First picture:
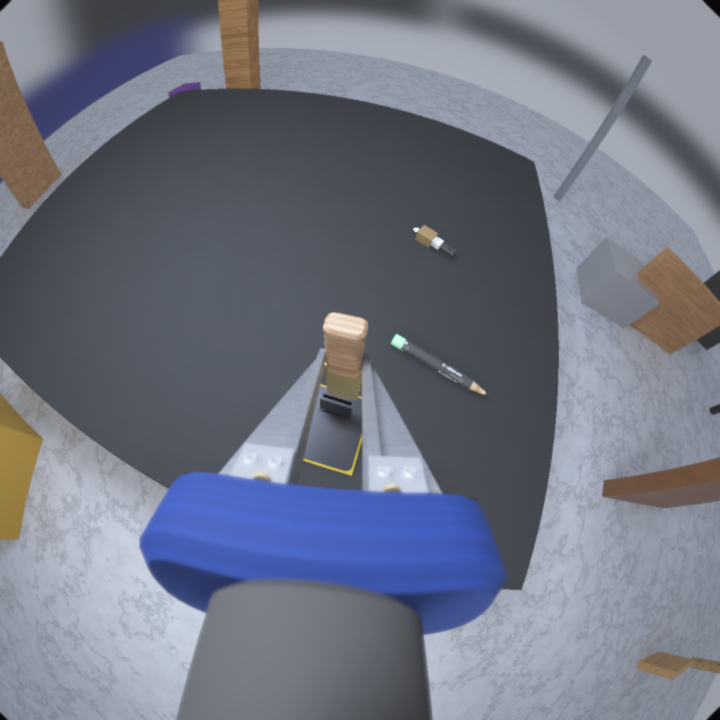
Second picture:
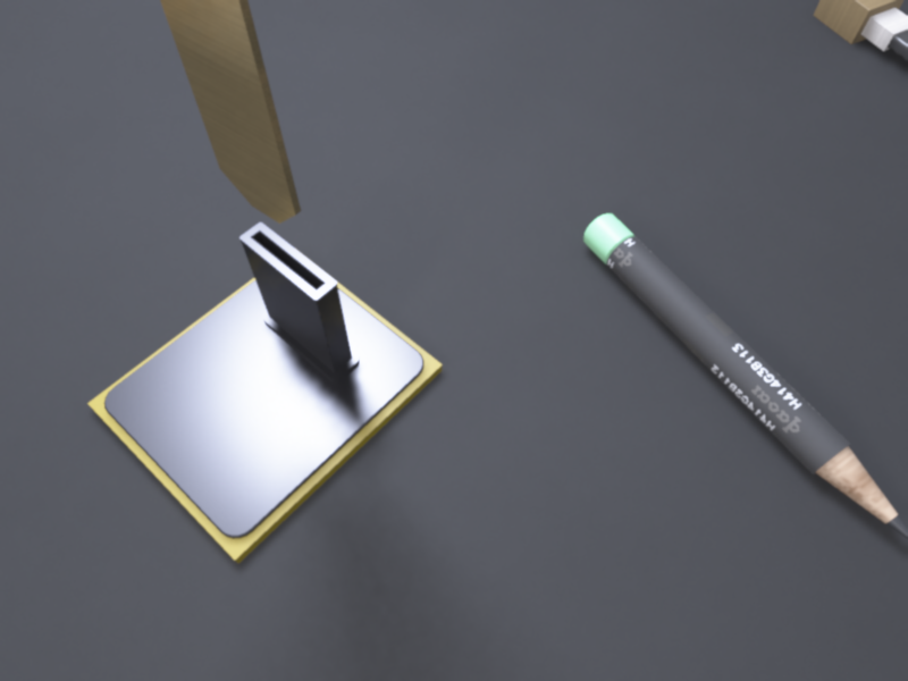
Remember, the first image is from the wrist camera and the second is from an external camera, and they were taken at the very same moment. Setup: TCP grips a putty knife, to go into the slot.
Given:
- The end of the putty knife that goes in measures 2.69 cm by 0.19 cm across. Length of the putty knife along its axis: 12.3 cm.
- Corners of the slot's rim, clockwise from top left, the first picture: (323, 393), (352, 402), (351, 405), (322, 397)
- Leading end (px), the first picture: (342, 398)

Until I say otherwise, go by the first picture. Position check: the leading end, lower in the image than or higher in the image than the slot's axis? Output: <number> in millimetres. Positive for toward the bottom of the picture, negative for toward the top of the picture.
+5.3

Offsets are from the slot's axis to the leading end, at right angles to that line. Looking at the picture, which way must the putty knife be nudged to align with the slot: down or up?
Up
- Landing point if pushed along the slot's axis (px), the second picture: (286, 276)

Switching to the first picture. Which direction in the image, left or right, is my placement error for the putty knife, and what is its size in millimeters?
Right, 3.2 mm

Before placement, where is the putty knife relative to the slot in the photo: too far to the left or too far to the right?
It's too far to the right.
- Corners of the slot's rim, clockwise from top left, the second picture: (249, 237), (259, 229), (326, 283), (316, 291)
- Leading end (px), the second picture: (266, 213)
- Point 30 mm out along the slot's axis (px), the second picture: (264, 184)

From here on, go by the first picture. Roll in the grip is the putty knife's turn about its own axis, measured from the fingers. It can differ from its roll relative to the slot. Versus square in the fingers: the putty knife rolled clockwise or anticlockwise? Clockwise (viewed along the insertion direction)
Clockwise
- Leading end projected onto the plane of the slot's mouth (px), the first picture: (340, 405)
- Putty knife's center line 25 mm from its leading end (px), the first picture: (342, 388)
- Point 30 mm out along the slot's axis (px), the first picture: (339, 391)

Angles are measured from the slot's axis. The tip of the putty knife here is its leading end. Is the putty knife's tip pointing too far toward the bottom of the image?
Yes

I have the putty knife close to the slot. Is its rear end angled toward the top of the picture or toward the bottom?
Top

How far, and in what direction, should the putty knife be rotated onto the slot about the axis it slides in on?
3 degrees clockwise

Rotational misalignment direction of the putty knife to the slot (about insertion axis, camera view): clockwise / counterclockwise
counterclockwise
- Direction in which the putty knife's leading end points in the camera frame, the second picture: [0.02, 0.59, 0.80]

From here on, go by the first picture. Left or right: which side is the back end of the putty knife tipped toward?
Left
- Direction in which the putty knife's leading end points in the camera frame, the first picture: [-0.06, 0.42, 0.90]
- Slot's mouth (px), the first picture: (337, 399)
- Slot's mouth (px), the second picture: (287, 259)
